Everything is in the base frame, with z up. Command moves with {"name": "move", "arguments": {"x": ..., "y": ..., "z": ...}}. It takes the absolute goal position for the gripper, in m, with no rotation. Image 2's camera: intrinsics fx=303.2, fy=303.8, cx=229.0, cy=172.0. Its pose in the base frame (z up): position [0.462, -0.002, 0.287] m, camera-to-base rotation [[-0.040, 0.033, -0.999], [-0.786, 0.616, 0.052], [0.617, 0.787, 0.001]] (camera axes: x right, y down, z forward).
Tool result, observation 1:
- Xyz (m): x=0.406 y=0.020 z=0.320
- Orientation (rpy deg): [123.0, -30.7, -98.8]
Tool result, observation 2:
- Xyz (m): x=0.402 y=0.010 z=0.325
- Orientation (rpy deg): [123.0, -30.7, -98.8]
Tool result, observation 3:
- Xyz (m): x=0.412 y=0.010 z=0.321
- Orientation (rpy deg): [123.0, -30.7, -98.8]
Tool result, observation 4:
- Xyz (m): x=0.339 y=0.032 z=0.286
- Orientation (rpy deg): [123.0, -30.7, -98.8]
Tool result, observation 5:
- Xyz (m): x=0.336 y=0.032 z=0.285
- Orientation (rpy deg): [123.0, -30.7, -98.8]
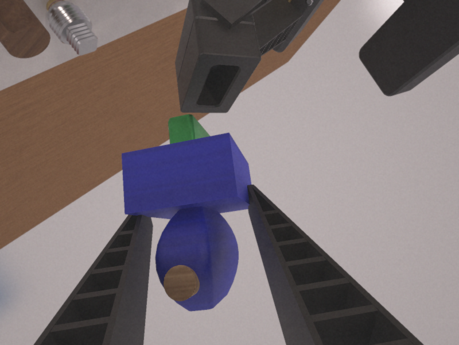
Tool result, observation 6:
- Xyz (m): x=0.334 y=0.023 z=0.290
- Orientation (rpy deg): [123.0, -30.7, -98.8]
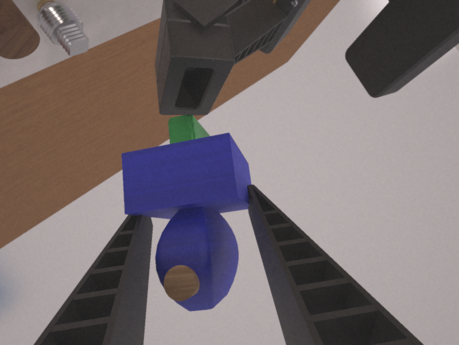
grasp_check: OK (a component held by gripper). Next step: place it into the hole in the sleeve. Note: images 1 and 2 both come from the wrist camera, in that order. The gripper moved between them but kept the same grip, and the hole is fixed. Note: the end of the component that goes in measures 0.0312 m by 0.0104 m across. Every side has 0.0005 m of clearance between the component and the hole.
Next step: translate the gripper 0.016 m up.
{"name": "move", "arguments": {"x": 0.334, "y": 0.023, "z": 0.306}}
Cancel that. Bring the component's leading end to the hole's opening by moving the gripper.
{"name": "move", "arguments": {"x": 0.335, "y": 0.012, "z": 0.278}}
